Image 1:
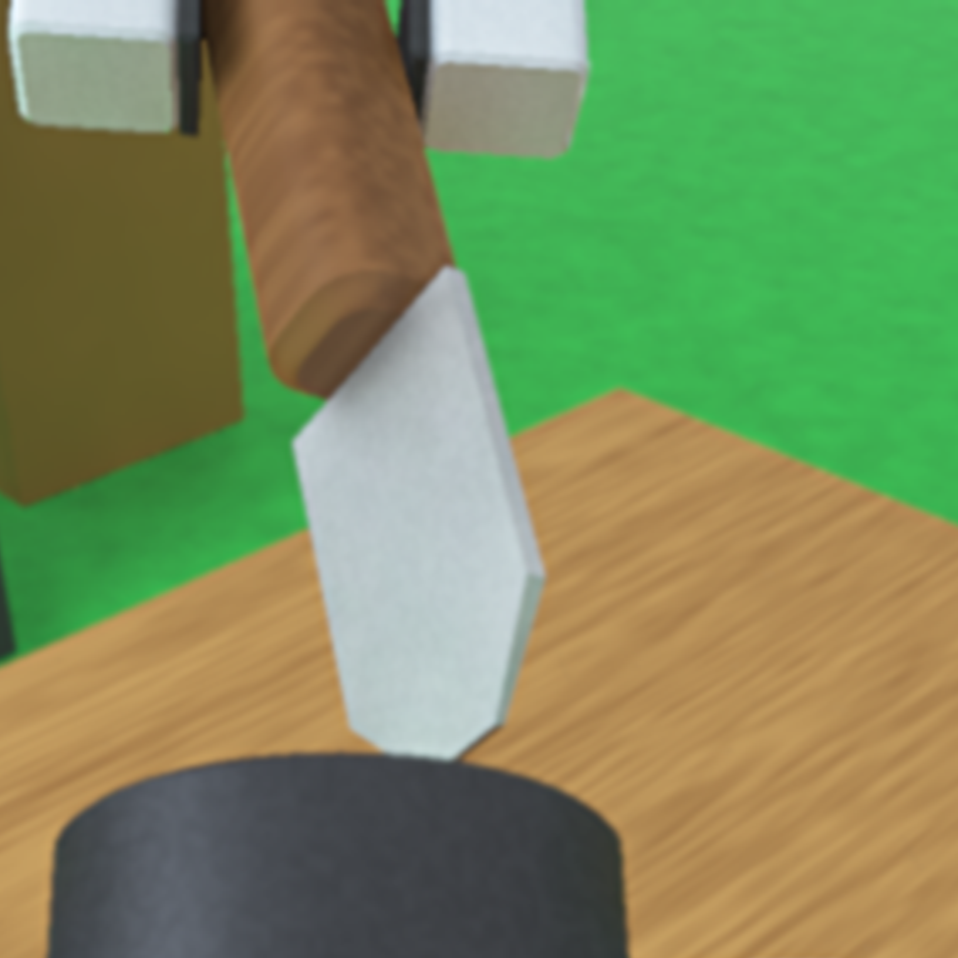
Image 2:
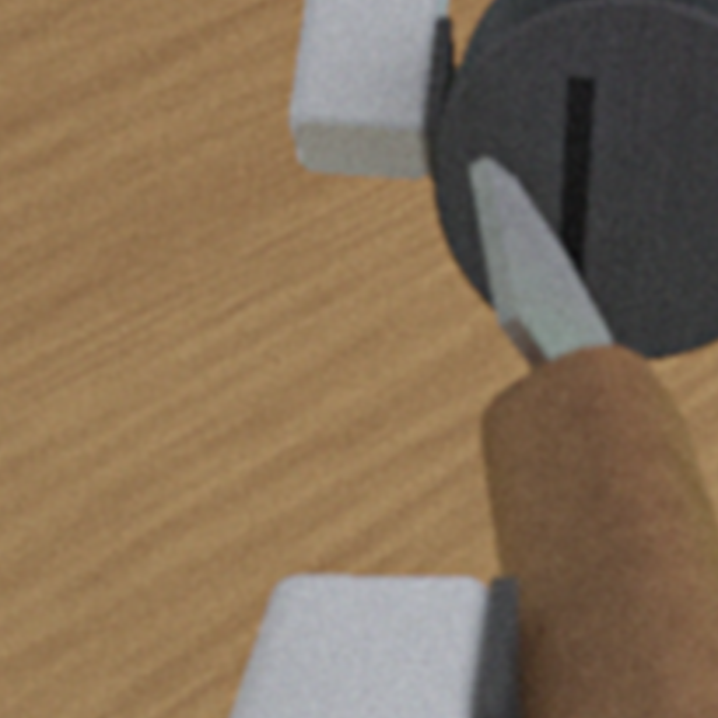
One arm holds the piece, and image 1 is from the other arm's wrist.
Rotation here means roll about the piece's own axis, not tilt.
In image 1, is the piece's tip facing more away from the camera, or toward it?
Toward
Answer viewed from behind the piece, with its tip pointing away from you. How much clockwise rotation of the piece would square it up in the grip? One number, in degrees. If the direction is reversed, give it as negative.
29.1
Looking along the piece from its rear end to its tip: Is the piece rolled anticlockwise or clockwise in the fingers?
Anticlockwise
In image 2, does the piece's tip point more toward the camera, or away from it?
Away
